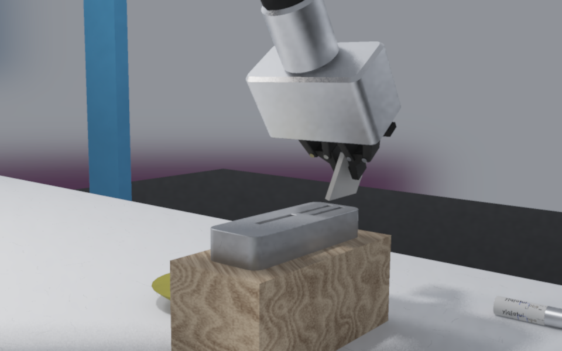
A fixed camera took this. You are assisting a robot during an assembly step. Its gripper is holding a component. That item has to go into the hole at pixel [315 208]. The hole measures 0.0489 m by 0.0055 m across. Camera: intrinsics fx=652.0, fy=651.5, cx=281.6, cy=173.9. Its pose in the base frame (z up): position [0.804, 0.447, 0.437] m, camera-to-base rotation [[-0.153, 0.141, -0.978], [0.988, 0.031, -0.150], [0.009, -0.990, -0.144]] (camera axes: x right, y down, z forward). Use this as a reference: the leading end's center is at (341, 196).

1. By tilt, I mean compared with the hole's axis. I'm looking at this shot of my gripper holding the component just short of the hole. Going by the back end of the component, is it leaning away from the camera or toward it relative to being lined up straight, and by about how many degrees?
Toward the camera, 10.9°
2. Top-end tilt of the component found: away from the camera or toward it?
The top end is tilted 10.9° toward the camera.
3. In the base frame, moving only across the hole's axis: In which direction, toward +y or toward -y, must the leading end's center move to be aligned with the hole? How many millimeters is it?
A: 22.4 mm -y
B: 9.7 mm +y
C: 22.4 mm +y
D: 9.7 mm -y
A
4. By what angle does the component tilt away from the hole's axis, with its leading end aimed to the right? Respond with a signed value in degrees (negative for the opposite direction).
-16.1
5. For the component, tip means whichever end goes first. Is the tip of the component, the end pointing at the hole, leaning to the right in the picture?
No
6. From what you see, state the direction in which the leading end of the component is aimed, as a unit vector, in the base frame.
[-0.16, -0.29, -0.94]
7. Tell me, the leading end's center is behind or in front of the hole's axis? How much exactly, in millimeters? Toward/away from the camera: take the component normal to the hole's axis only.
Hard to tell from this view: probably between 1.0 mm behind and 20.0 mm behind. A closer look or another angle would help.
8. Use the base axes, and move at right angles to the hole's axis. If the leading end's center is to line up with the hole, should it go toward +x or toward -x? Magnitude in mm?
Hard to tell from this view: somewhere between 3.0 mm +x and 21.0 mm +x. I'd look again from closer, or from another side.
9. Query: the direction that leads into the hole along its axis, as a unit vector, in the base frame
[0.00, 0.00, -1.00]
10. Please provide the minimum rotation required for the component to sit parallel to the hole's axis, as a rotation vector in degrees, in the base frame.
[17, -9, 0]
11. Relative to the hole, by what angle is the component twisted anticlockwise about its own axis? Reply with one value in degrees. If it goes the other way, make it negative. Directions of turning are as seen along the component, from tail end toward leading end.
2.2
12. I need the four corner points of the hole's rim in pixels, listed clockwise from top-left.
(296, 212), (328, 204), (332, 205), (301, 213)
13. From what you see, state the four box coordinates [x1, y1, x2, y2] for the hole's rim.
[296, 204, 332, 213]
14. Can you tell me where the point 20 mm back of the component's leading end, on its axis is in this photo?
(347, 176)
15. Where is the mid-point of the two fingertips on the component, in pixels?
(351, 172)
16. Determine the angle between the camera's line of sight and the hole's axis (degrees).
78.8 deg
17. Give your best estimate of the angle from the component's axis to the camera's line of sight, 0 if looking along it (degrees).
70.2 deg
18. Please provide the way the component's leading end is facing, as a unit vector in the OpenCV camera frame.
[-0.27, 0.90, 0.33]
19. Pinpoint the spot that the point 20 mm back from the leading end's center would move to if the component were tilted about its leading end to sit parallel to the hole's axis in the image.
(341, 174)
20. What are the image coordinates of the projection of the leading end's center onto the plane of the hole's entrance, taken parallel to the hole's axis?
(340, 207)
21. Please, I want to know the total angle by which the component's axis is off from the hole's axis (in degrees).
19.4 deg
